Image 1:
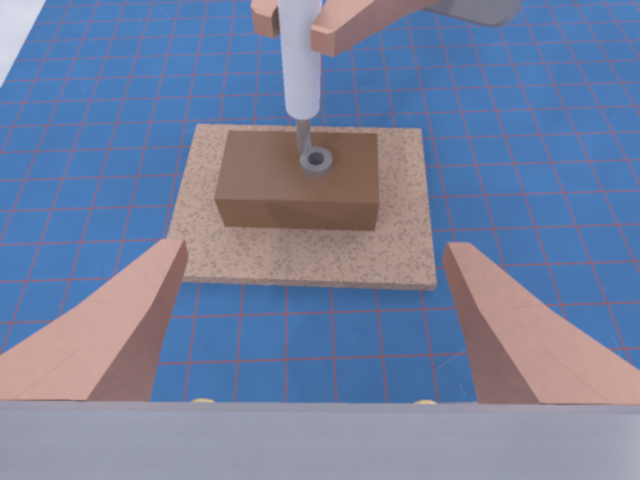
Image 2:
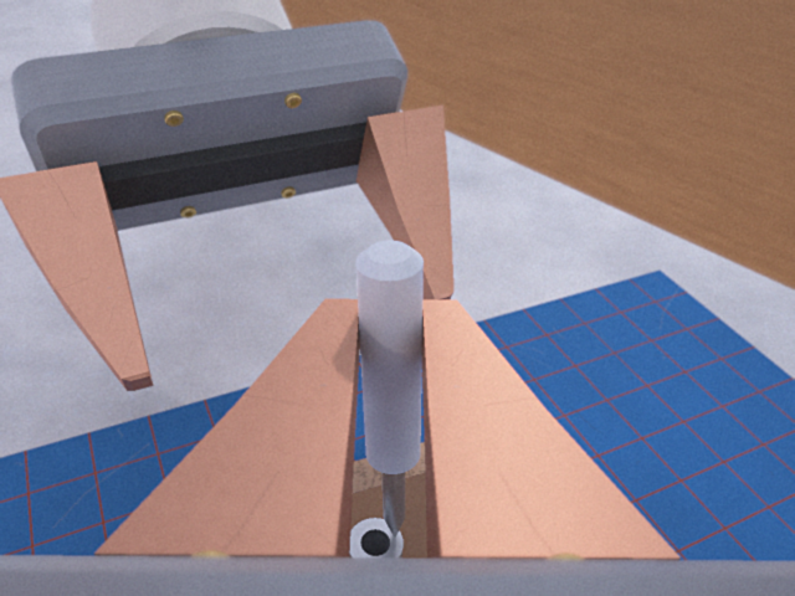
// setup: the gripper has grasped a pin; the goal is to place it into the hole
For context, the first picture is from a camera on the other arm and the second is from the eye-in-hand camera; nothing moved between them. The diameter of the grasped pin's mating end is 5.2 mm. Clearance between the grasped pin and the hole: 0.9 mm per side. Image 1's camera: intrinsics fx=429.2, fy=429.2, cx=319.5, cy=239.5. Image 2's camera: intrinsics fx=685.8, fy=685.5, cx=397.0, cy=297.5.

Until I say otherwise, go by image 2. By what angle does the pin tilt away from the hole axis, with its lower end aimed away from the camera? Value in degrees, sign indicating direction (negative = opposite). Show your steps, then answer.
Lower end at [394, 535]
50 mm back along its center line: [391, 379]
If it were straight, that would be at [408, 390]
The difference has a component of 10.4 px farther from the camera
At about 3.79 px/mm, that's 10.4 / 3.79 = 2.7 mm
Its top leans asin(2.7 / 50) = 3° that way, so its lower end points closer to the camera
Answer: -3
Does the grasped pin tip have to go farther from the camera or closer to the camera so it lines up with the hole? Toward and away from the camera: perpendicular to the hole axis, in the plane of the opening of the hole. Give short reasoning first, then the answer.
Image 2: lower end at [394, 535], hole at [375, 542]
Image 1: lower end at [304, 158], hole at [316, 158]
Let g be the gap along the axis, d the offset away from image 2's camera, and s the offset to the right in image 2
s ≈ 4.4 mm
In image 2 it looks 1.7 mm out along the axis: 0.52 g + 0.86 d - 0.02 s = 1.7
In image 1 it looks 0.4 mm out along the axis: 0.66 g - 0.66 d + 0.36 s = 0.4
Solving: g = 0.2 mm, d = 2.0 mm
Answer: closer
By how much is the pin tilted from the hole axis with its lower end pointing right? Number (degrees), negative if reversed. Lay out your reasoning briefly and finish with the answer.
Lower end at [394, 535]
50 mm back along its center line: [391, 379]
If it were straight, that would be at [408, 390]
The difference has a component of 17.3 px left
At about 5.21 px/mm, that's 17.3 / 5.21 = 3.3 mm
Its top leans asin(3.3 / 50) = 4° that way, so its lower end points right
Answer: 4
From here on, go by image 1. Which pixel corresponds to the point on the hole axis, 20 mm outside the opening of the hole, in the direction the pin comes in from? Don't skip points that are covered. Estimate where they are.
[314, 121]
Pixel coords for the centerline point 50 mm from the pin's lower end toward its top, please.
[301, 56]
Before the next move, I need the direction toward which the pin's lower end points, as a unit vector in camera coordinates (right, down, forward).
[-0.02, 0.44, 0.90]
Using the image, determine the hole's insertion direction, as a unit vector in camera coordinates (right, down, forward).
[0.02, 0.51, 0.86]
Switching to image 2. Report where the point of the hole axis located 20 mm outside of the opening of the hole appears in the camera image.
[378, 491]
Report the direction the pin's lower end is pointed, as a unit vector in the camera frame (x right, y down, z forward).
[0.01, 0.81, 0.59]
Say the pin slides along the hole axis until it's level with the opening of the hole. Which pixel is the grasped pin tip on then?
[394, 536]
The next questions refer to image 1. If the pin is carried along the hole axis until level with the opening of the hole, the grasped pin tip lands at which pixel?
[304, 158]
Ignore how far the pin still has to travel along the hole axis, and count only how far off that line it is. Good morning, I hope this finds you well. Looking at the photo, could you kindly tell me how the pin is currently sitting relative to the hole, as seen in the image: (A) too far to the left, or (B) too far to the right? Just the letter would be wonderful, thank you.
A
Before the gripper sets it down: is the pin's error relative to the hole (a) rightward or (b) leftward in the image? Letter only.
b
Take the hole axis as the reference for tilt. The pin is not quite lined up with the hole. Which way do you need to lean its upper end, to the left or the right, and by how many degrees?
To the left, 2°
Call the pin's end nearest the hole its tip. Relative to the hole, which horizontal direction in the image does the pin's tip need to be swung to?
Right
